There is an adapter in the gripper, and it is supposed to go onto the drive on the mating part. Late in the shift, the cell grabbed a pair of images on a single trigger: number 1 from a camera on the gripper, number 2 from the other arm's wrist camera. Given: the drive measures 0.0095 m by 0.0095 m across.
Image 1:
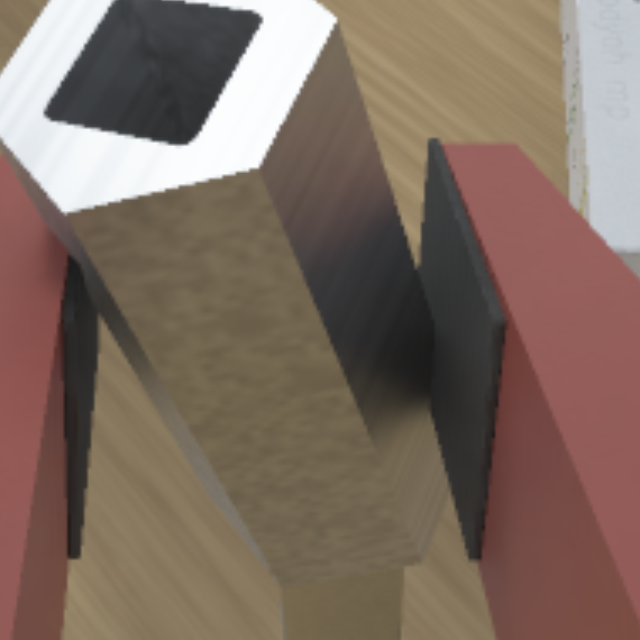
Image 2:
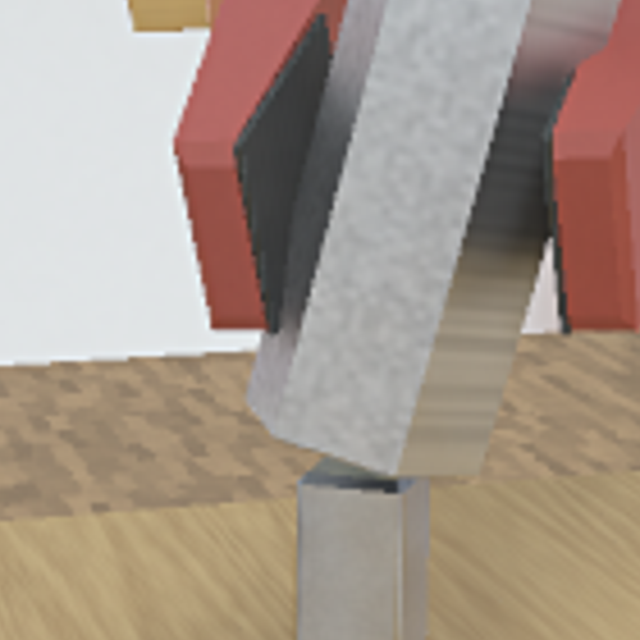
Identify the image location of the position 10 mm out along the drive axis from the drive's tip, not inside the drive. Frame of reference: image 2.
[366, 348]
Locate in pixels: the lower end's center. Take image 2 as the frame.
[359, 440]
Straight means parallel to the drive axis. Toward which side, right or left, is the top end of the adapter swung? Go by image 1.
left
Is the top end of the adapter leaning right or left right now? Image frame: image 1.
Left
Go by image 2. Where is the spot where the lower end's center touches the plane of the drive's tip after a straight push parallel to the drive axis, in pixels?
[359, 469]
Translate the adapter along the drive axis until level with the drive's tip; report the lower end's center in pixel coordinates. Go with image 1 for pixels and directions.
[337, 487]
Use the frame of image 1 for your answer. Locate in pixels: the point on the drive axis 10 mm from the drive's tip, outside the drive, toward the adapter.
[339, 426]
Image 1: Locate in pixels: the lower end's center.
[337, 468]
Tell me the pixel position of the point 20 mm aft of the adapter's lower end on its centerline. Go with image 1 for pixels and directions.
[273, 327]
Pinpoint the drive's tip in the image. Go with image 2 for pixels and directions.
[364, 464]
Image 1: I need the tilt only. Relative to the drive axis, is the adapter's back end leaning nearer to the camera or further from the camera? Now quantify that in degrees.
7° nearer
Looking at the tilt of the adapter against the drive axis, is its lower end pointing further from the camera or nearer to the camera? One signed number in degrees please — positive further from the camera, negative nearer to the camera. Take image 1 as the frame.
7
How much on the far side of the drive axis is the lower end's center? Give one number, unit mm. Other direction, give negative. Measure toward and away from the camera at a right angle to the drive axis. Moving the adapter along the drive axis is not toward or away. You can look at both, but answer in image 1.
2
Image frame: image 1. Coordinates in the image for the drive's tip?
[338, 504]
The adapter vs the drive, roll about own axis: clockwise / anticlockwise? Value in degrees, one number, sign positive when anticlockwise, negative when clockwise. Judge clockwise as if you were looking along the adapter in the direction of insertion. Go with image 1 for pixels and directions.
-28
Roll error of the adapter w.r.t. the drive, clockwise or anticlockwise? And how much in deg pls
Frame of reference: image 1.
28° clockwise
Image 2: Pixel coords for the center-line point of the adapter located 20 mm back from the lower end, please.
[424, 207]
